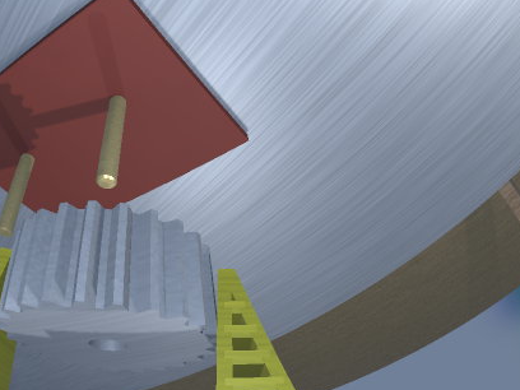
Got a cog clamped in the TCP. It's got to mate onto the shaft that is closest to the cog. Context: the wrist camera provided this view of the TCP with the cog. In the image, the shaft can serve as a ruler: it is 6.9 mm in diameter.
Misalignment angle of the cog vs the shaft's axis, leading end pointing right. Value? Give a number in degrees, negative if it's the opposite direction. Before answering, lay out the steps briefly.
Leading end at (112, 259)
20 mm back along its center line: (108, 331)
If it were straight, that would be at (108, 331)
The difference has a component of 0.0 px left
At about 4.45 px/mm, that's 0.0 / 4.45 = 0.0 mm
Its back end leans asin(0.0 / 20) = 0° that way
=> 0

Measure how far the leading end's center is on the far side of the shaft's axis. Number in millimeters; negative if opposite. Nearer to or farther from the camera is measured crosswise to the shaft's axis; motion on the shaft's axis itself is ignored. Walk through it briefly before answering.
Leading end at (112, 259), shaft at (106, 183)
Gap along the axis ≈ 34.4 mm
Pushed straight on, it lands at (121, 164)
Its miss has a component of 20.7 px closer to the camera
Scale that way ≈ 2.06 px/mm
Offset = 20.7 / 2.06 = 10.0 mm
=> -10.0
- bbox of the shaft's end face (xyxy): [97, 177, 114, 188]
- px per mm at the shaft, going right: 3.1
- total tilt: 0 degrees
